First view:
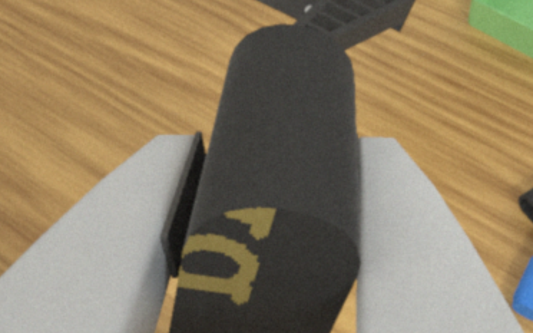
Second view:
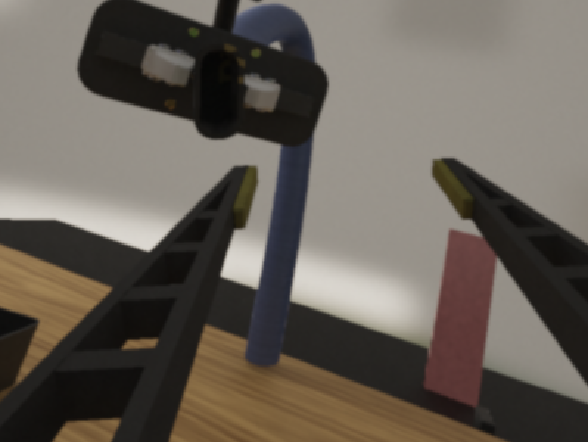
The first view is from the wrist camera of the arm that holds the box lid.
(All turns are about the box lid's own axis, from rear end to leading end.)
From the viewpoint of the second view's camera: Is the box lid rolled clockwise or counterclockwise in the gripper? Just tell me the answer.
counterclockwise
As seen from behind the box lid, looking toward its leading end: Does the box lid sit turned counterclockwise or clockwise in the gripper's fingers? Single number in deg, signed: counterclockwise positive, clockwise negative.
-16.1
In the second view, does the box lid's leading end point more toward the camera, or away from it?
toward
